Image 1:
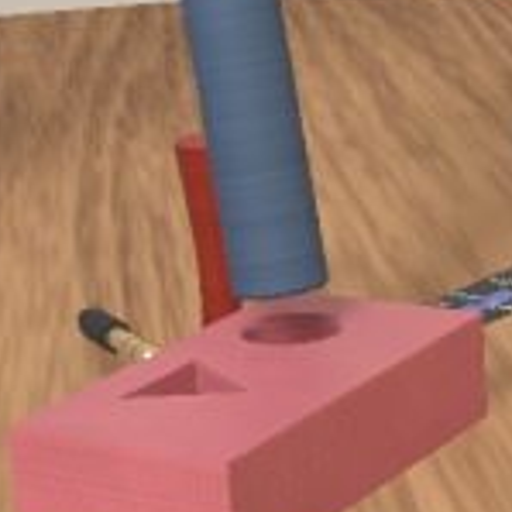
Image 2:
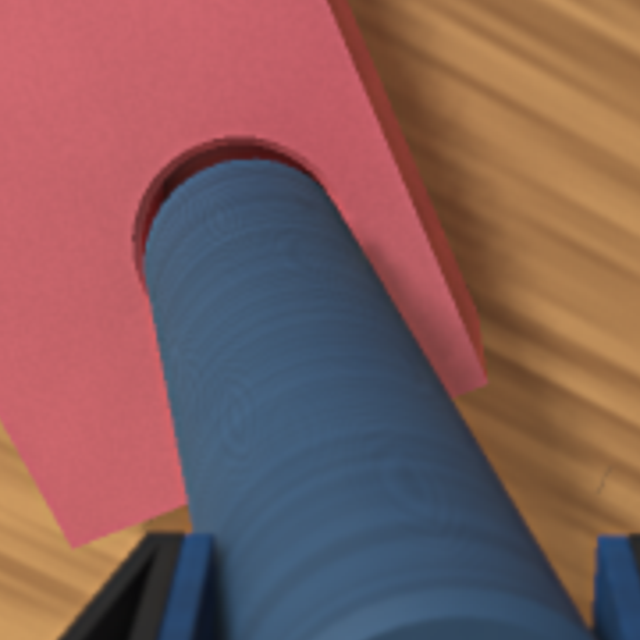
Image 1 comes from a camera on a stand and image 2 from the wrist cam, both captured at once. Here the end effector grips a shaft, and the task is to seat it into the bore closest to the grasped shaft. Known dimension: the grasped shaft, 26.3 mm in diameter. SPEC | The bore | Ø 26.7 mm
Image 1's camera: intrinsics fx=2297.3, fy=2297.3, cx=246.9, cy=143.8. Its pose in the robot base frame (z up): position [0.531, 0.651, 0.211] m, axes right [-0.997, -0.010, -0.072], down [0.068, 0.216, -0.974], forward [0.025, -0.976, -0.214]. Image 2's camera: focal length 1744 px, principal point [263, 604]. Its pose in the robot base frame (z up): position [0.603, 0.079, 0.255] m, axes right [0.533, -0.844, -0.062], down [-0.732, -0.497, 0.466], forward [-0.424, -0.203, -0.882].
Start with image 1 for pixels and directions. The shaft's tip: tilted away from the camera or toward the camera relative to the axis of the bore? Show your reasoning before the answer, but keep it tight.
If it were straight, the shaft would be seen about 74° from end-on
It's seen about 82° from end-on
Its back end leans 82 - 74 = 8° away from the camera, so its tip points toward the camera
Final answer: Toward

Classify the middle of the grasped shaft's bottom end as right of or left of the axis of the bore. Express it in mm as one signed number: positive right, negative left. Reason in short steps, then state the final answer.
Tip at [282, 291], bore at [291, 328]
Gap along the axis ≈ 10.3 mm
Pushed straight in, it lands at [284, 328]
Its miss has a component of 7.1 px left
Scale that way ≈ 3.71 px/mm
Offset = 7.1 / 3.71 = 1.9 mm
Final answer: -1.9

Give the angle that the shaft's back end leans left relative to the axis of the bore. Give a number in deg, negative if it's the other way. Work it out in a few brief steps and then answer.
Tip at [282, 291]
50 mm back along its center line: [250, 108]
If it were straight, that would be at [269, 109]
The difference has a component of 19.2 px left
At about 3.77 px/mm, that's 19.2 / 3.77 = 5.1 mm
Its back end leans asin(5.1 / 50) = 6° that way, so its tip points right
Final answer: 6
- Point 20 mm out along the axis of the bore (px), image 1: [286, 256]
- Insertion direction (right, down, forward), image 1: [0.07, 0.97, 0.21]
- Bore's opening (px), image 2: [241, 247]
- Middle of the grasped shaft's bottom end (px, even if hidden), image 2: [247, 260]
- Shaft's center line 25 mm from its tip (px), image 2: [270, 322]
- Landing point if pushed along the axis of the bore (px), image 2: [252, 237]

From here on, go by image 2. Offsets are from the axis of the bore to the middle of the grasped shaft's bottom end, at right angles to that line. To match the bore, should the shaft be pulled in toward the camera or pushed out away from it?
Pushed out

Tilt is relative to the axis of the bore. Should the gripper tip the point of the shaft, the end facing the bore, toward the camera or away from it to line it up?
Toward the camera

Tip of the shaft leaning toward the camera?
No
